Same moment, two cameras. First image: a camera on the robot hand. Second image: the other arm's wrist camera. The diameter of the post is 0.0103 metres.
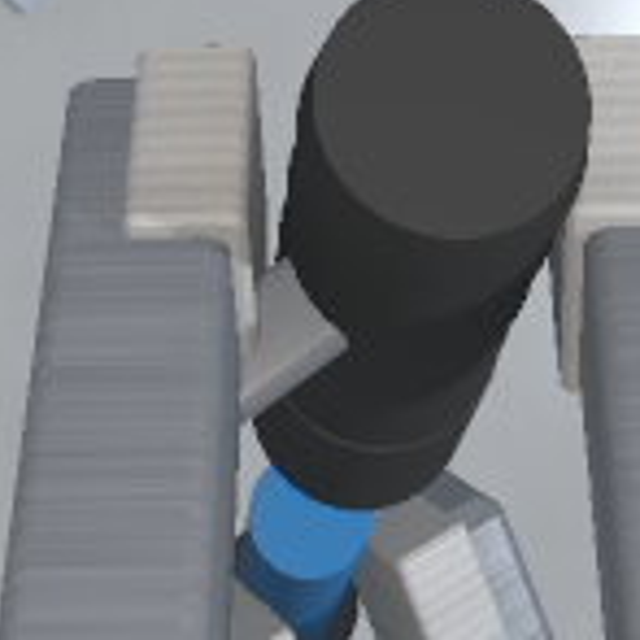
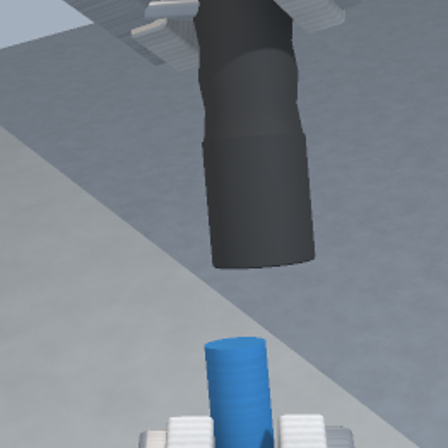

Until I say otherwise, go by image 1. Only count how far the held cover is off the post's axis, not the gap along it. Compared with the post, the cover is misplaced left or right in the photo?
Right
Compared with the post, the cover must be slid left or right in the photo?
Left
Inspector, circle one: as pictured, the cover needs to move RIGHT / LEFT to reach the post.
Left
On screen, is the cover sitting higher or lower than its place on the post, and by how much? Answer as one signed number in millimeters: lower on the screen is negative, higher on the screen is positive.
+7 mm
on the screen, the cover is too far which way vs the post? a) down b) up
b
